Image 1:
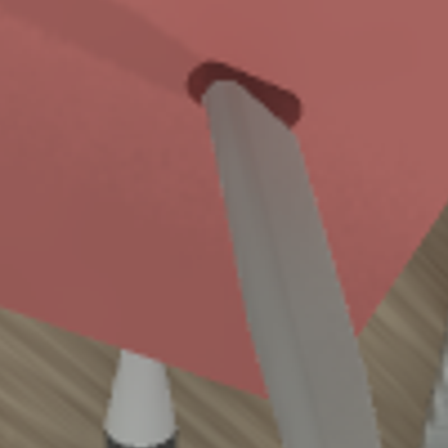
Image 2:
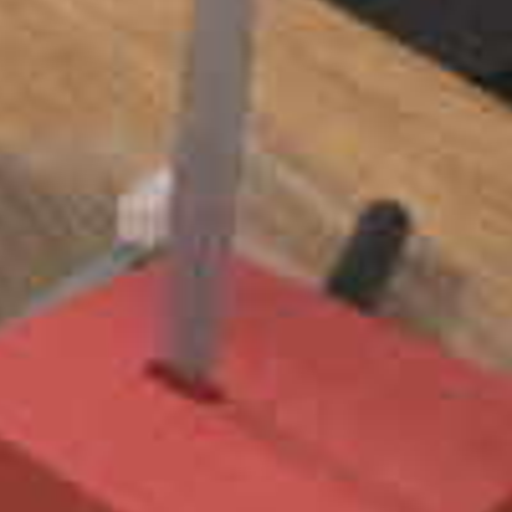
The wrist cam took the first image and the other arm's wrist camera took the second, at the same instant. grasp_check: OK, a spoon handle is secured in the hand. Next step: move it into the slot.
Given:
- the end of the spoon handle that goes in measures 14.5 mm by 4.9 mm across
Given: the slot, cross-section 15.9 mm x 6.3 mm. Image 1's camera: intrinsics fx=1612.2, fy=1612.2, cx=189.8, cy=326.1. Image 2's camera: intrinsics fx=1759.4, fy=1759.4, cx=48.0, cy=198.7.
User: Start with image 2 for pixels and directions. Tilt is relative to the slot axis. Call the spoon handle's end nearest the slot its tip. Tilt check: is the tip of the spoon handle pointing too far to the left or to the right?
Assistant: left

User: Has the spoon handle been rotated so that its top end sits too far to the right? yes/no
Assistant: yes

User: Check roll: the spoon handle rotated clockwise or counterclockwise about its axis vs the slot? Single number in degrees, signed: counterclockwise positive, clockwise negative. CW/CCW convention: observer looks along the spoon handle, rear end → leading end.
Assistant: -17

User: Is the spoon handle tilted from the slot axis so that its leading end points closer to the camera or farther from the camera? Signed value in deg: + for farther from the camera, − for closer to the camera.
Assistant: +2

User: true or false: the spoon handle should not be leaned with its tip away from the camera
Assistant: true

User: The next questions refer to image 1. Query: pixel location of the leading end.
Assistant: (248, 107)

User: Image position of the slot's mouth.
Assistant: (244, 98)

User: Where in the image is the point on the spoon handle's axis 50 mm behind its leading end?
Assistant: (303, 331)

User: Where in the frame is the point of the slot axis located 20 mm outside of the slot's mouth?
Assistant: (270, 176)

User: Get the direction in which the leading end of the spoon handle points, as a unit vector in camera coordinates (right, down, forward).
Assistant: [-0.08, -0.55, 0.83]

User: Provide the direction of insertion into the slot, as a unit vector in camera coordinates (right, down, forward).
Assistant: [-0.12, -0.57, 0.81]

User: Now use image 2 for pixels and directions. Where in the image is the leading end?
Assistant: (183, 368)

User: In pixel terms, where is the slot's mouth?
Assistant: (182, 382)

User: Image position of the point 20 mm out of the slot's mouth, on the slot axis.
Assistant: (190, 272)

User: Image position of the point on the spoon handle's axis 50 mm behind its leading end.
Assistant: (214, 83)

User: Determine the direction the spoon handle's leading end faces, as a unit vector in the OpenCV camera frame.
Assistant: [-0.06, 0.89, 0.46]

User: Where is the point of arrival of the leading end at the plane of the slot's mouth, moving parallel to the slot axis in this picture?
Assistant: (182, 382)

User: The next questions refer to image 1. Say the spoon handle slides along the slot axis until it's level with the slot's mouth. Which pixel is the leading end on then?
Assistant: (245, 98)

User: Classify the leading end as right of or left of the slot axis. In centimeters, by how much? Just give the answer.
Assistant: 0.0 cm
